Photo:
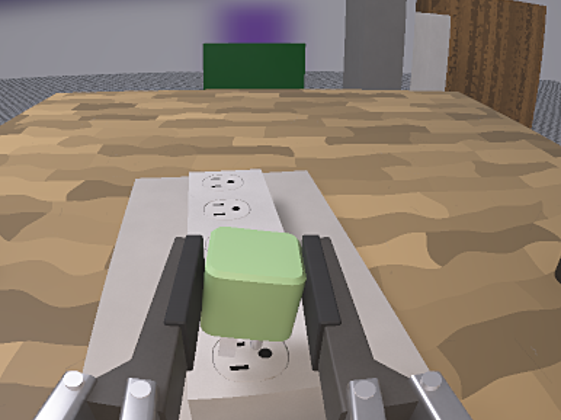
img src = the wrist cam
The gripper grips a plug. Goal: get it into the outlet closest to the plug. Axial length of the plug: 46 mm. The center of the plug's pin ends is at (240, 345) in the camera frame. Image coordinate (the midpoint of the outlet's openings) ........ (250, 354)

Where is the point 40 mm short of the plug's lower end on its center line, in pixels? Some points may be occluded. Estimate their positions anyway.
(254, 266)
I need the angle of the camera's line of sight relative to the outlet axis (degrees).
40°
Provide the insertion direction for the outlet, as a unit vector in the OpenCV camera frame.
[0.00, 0.95, 0.30]
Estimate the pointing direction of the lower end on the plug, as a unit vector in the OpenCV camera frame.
[-0.13, 0.95, 0.30]
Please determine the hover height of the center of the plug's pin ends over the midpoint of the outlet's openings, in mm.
7.3 mm
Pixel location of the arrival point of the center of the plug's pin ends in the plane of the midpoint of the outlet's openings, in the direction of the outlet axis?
(240, 356)
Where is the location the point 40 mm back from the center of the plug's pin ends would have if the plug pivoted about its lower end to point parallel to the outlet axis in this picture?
(238, 265)
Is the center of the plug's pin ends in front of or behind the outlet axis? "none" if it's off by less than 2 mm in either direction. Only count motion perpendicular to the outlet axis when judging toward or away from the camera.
none
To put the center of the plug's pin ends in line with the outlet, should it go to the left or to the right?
right
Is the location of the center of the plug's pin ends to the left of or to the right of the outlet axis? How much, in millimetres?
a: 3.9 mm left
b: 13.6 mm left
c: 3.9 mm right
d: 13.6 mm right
a
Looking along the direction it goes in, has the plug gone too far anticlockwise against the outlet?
No
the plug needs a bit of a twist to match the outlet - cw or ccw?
ccw
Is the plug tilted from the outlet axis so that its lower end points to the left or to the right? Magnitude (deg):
left, 7°
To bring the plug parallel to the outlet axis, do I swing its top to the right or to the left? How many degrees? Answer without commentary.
left, 7°
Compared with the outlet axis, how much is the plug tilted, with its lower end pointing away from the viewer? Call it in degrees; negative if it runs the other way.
0
